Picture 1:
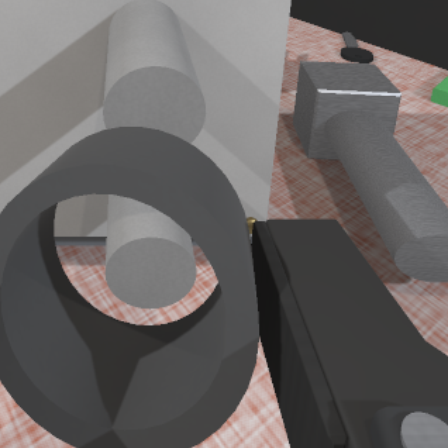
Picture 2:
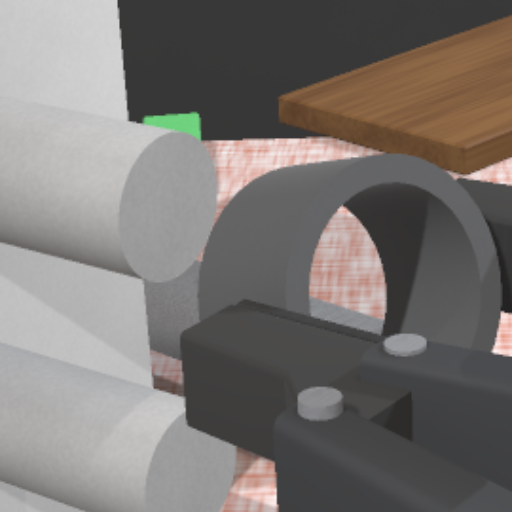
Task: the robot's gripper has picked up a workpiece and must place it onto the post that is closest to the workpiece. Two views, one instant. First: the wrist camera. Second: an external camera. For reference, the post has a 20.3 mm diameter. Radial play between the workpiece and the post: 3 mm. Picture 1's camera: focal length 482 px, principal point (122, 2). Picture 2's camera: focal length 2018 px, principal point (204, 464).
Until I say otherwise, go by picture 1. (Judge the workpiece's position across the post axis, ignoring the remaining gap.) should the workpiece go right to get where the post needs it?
yes

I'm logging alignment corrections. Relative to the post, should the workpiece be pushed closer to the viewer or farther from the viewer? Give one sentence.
It should be pushed closer to the viewer.

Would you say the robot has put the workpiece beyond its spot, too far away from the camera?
Yes

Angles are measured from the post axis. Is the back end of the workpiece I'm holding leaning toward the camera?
Yes.

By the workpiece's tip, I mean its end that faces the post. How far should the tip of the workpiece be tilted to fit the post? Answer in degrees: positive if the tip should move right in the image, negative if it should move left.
-11°
